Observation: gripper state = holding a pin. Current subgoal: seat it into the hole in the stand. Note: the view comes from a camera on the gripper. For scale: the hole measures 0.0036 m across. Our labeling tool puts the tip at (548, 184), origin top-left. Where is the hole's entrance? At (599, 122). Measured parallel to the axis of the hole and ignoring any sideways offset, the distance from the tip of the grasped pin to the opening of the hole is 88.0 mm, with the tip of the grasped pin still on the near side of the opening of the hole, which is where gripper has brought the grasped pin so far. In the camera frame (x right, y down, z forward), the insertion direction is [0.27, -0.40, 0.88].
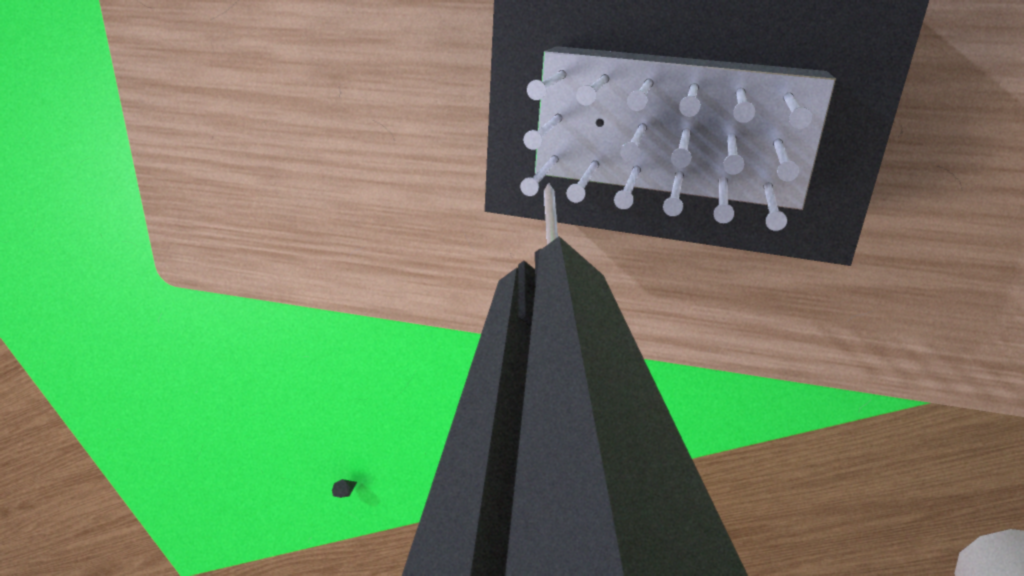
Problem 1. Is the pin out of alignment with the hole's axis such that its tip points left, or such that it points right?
Left
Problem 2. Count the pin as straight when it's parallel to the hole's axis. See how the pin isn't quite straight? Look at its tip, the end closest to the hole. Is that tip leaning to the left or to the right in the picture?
Left
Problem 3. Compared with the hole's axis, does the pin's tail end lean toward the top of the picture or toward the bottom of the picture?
Down
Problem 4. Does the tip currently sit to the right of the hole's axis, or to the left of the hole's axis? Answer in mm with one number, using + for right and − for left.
-2
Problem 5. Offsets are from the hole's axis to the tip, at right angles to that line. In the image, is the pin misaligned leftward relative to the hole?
Yes
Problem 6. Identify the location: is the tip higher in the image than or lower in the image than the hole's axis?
Lower
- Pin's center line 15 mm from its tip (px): (550, 211)
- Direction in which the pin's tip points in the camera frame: [0.00, -0.63, 0.78]
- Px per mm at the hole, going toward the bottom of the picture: 2.5
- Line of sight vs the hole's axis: 13°
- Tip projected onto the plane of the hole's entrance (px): (595, 127)
